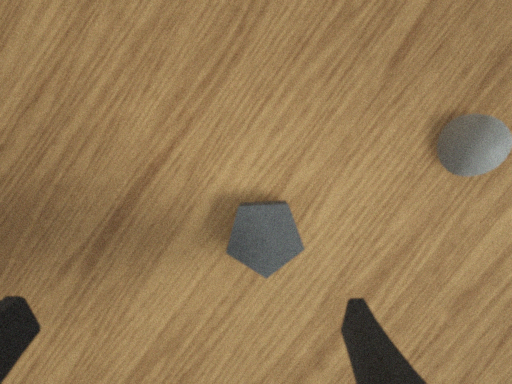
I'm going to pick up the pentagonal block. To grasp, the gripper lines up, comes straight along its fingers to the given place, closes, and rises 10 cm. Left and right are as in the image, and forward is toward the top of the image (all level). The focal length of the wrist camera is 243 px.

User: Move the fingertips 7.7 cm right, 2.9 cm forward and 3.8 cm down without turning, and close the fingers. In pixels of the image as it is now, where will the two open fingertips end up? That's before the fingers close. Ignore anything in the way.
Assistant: [256, 210] and [474, 211]

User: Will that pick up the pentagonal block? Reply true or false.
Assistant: false

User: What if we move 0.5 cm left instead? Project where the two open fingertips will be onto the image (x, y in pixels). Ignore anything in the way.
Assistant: [18, 312] and [330, 314]

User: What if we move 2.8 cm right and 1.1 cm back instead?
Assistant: [115, 341] and [421, 343]

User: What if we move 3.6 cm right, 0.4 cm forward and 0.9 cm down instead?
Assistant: [150, 287] and [431, 289]

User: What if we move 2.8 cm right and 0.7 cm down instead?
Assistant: [126, 300] and [411, 302]
